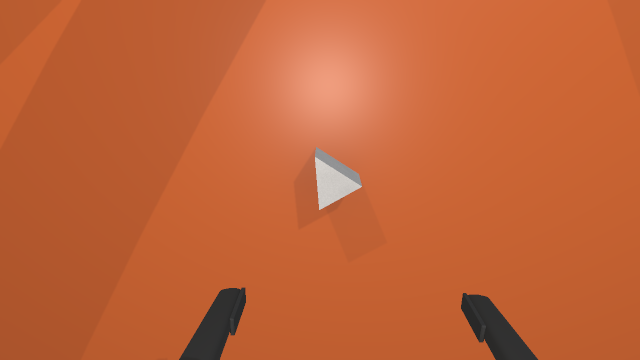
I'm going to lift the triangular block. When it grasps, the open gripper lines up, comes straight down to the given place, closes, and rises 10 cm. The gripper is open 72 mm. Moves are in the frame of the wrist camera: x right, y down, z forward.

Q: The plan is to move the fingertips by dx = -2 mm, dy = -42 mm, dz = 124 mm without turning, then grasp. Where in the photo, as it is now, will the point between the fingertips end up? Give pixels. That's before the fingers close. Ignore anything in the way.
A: (334, 176)

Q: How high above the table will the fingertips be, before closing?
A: 9 mm

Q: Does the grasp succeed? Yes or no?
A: Yes
